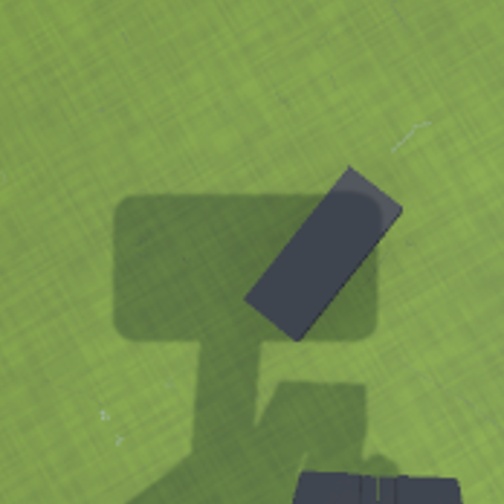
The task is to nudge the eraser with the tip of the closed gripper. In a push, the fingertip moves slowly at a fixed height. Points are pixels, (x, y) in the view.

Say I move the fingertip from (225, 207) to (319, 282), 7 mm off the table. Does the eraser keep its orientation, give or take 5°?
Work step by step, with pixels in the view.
In the view, it goes mostly right.
The center of mass is at (324, 255).
The push's line passes below the center of mass.
Pushing right, below the center of mass, turns it counterclockwise.
Answer: No.
